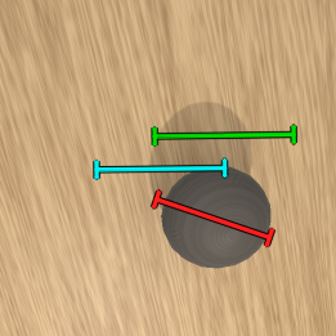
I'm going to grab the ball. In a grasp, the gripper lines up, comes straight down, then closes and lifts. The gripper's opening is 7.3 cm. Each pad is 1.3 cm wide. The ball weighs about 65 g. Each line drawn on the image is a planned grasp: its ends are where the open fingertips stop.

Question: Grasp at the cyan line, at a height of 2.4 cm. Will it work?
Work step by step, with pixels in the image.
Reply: Open fingertips: (96, 169) and (224, 168)
Way in: a finger hits the ball at (247, 188).
Answer: No.
